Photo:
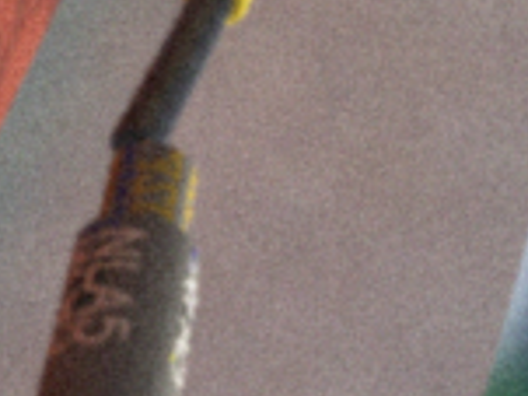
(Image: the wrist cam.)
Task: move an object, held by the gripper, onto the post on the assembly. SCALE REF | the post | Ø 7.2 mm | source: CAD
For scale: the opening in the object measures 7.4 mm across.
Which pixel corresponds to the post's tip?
(133, 150)
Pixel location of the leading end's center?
(152, 171)
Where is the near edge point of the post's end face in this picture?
(141, 135)
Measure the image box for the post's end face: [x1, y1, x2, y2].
[112, 132, 154, 167]
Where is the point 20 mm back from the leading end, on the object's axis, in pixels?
(130, 285)
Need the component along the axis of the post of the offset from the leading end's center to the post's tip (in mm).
1.2
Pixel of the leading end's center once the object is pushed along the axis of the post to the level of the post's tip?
(155, 166)
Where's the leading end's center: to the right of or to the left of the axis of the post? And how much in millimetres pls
3.6 mm right
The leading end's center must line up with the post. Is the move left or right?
left
